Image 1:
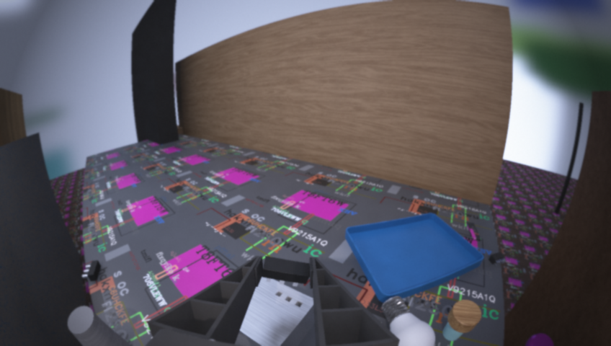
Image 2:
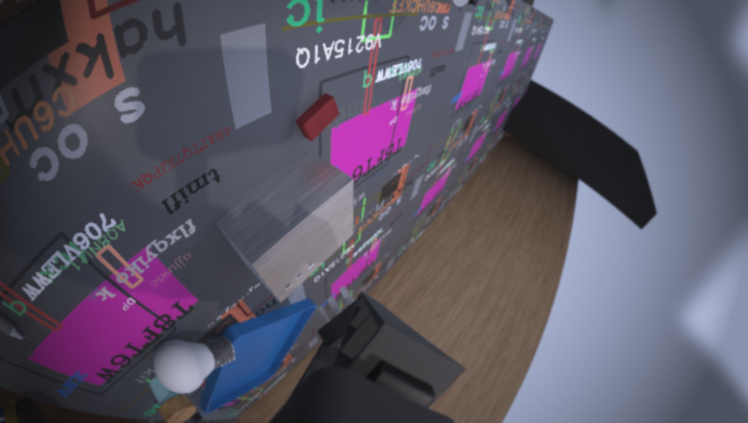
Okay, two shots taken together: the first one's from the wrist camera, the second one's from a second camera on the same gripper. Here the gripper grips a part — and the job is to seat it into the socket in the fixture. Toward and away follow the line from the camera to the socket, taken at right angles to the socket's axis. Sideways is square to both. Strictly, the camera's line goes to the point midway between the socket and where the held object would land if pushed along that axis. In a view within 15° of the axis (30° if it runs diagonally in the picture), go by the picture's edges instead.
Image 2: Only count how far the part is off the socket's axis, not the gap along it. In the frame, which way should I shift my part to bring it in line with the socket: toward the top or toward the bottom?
bottom

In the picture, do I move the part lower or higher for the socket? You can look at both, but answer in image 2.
Move it lower in the picture.

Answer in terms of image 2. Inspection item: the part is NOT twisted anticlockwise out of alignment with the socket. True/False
False

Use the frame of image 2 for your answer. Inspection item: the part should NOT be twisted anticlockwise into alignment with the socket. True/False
True

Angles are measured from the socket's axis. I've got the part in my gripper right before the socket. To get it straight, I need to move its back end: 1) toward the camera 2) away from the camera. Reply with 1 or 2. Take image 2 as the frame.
2

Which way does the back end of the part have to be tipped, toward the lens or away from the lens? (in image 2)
Away from the lens

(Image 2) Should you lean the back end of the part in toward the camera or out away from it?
away

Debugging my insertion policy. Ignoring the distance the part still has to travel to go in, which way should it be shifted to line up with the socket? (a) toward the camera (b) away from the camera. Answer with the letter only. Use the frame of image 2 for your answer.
b

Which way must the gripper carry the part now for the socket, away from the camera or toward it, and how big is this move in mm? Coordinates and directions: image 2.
Away from the camera, 5.9 mm.

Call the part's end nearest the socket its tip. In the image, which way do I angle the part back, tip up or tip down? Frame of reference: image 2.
Tip down

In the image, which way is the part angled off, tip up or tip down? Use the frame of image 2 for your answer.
Tip up

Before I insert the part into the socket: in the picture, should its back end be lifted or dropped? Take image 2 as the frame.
Lifted
